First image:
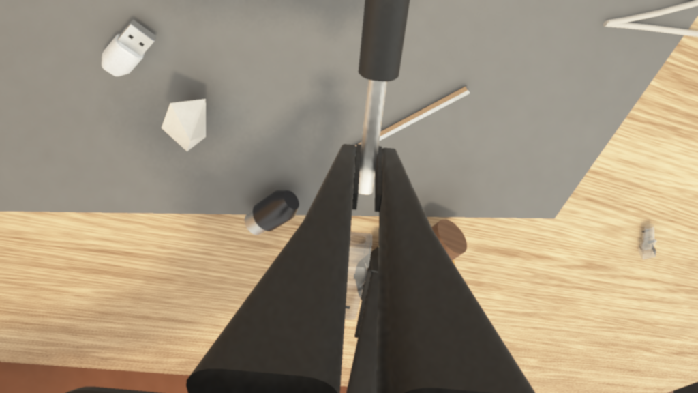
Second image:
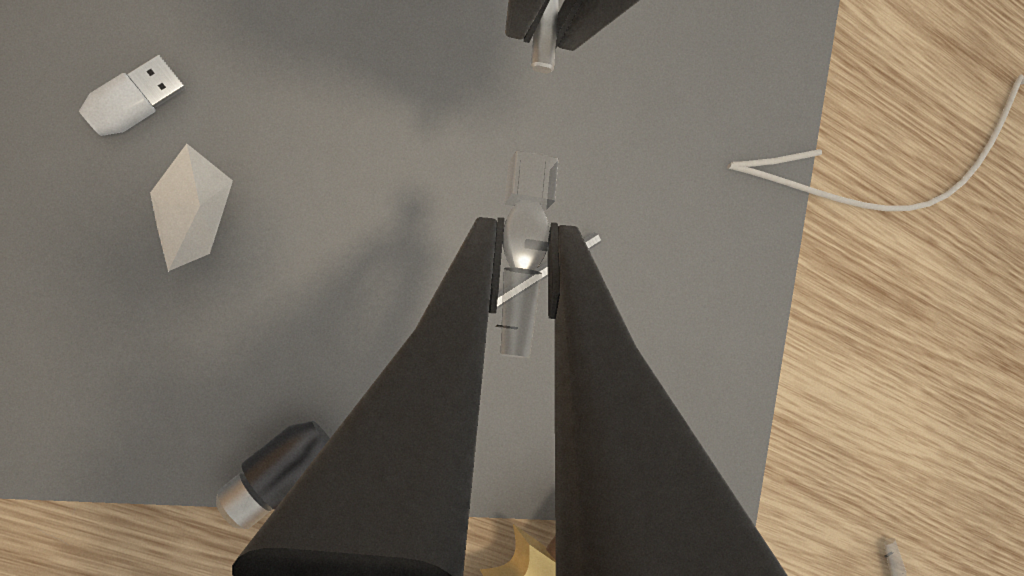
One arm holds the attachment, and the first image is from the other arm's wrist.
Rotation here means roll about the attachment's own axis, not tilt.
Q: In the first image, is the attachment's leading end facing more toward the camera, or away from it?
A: toward
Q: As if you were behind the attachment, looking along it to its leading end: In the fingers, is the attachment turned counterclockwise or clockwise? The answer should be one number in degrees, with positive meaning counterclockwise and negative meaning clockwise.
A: -10
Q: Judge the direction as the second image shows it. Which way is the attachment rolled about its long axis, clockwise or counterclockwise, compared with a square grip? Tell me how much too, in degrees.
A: clockwise, 10°
